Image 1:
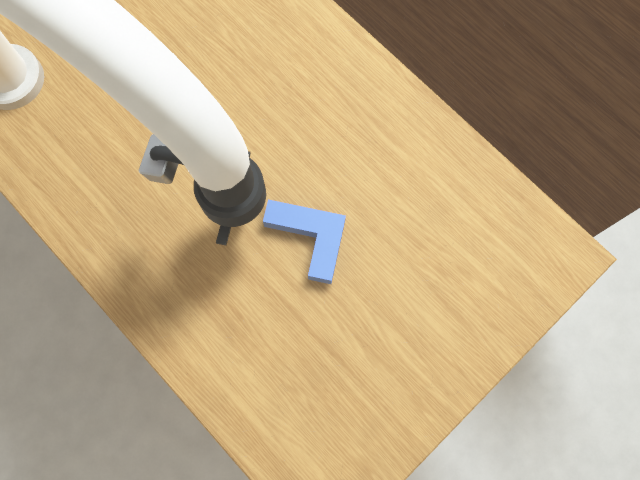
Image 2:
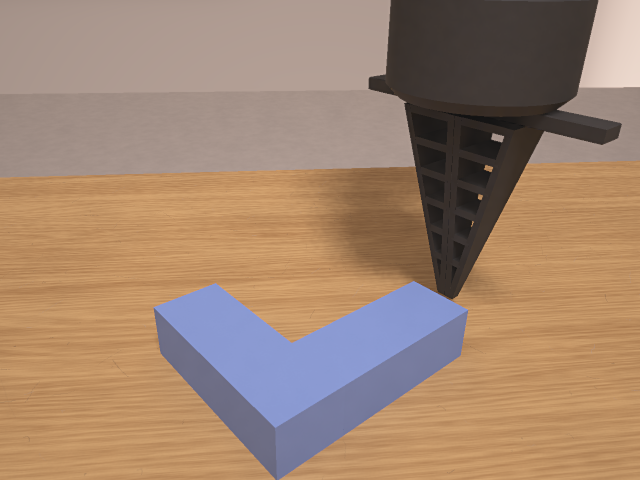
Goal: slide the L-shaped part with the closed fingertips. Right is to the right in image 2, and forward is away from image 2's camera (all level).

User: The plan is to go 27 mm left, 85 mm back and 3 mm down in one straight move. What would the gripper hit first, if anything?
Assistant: The L-shaped part
